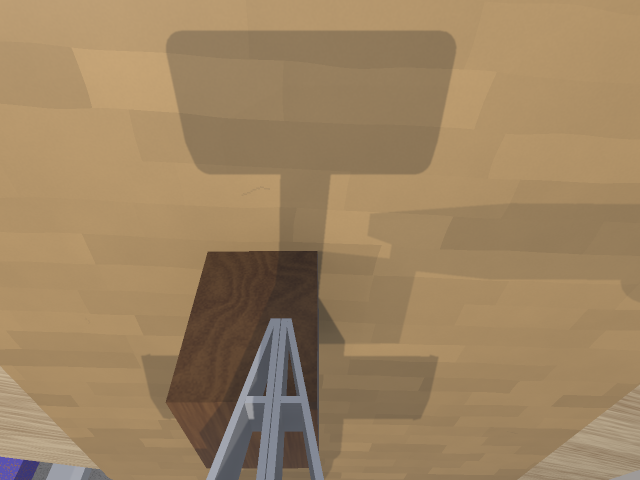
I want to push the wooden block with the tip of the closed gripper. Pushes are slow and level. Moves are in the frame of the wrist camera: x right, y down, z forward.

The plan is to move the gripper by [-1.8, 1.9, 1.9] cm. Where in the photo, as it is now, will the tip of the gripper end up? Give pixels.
[233, 375]

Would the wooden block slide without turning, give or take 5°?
No.

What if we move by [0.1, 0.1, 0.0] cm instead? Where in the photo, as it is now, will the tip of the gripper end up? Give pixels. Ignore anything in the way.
[287, 333]
